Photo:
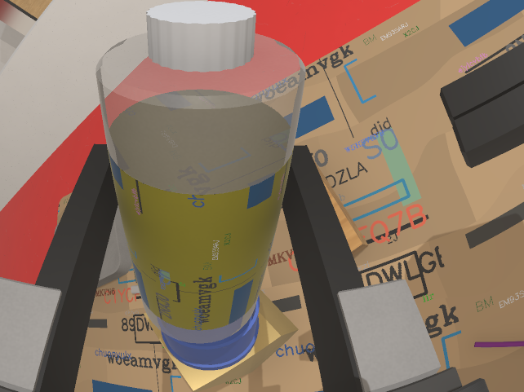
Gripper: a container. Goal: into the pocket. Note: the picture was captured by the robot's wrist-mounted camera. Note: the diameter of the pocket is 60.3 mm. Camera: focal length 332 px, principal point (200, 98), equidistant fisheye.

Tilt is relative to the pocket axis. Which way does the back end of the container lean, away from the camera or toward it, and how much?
Away from the camera, 2 degrees.
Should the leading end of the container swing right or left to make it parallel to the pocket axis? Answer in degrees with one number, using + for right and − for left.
+5
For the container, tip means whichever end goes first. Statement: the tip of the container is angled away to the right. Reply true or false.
false
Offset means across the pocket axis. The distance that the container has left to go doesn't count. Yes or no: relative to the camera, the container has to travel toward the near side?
No
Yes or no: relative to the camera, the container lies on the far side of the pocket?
No
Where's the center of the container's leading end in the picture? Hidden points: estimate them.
(199, 294)
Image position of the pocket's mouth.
(206, 301)
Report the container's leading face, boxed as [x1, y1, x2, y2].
[146, 254, 252, 340]
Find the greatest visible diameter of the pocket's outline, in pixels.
99
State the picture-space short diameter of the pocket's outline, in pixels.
84
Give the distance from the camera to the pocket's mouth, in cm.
21.3 cm
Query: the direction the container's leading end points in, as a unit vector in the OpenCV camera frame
[-0.01, 0.89, 0.46]
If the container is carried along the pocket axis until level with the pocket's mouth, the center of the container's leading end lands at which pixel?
(203, 315)
